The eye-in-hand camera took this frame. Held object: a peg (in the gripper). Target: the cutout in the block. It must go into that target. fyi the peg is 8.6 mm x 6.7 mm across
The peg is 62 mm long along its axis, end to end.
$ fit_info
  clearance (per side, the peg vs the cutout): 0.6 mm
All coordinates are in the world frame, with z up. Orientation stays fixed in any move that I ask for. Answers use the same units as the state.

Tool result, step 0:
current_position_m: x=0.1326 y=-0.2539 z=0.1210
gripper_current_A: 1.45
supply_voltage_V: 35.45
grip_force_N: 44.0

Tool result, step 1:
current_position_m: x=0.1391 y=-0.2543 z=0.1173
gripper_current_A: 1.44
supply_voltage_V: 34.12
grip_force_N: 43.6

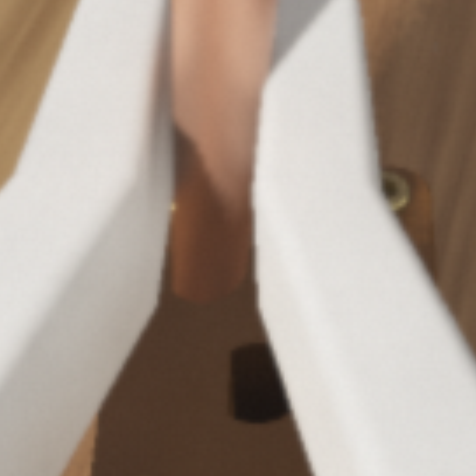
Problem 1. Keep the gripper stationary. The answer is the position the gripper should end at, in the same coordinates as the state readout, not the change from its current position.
x=0.1391 y=-0.2543 z=0.1173

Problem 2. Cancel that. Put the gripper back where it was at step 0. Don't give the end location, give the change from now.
x=-0.0065 y=0.0004 z=0.0037

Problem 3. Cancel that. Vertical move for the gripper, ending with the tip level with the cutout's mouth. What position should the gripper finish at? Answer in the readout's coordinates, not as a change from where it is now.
x=0.1391 y=-0.2543 z=0.1034
